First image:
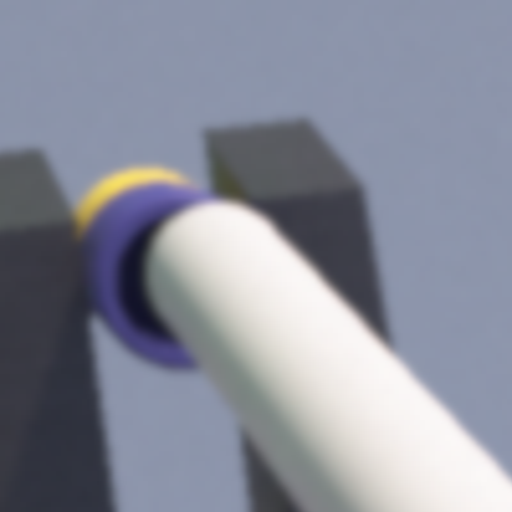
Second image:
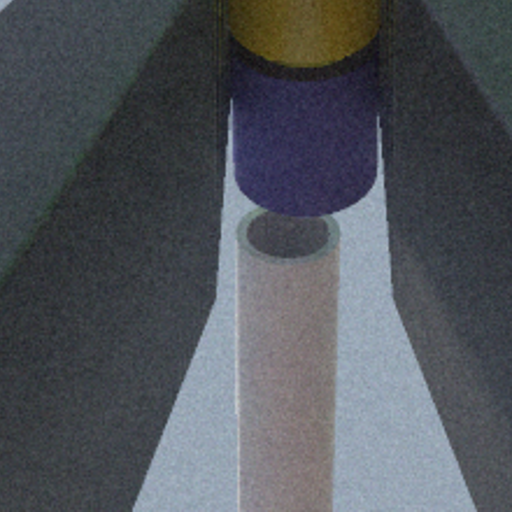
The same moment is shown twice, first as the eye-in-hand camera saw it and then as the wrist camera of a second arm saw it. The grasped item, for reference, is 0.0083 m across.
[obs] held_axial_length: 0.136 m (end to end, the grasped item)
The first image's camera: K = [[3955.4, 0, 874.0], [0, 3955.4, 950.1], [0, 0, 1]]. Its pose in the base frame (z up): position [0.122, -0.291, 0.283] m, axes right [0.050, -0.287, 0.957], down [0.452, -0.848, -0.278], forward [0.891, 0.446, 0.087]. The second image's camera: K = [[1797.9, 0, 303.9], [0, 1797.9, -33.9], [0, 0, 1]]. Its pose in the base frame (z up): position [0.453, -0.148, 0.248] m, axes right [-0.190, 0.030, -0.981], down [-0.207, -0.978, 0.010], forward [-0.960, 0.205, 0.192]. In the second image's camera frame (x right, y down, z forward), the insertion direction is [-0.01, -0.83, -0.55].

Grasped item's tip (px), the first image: (217, 273)
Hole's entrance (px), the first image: (184, 283)
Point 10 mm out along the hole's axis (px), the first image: (202, 297)
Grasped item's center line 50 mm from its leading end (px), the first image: (369, 457)
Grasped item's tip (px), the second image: (288, 232)
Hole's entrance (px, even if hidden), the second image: (305, 172)
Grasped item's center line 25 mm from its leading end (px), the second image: (285, 470)
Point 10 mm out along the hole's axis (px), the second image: (306, 269)
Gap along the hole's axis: 6.9 mm
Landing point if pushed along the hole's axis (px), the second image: (287, 164)
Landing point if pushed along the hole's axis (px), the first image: (204, 264)
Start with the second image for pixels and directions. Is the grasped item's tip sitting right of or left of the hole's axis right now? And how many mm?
Left, 1.4 mm
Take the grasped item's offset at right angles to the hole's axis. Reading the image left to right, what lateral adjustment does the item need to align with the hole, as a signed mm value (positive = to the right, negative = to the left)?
+1.4 mm
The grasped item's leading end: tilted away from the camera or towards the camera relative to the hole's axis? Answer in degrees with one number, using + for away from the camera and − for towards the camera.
5
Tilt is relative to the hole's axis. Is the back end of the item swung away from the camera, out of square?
No
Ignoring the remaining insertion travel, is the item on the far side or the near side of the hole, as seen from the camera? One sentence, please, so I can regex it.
It is on the far side.
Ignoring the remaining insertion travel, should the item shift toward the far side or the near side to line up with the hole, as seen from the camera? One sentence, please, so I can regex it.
It should shift toward the near side.
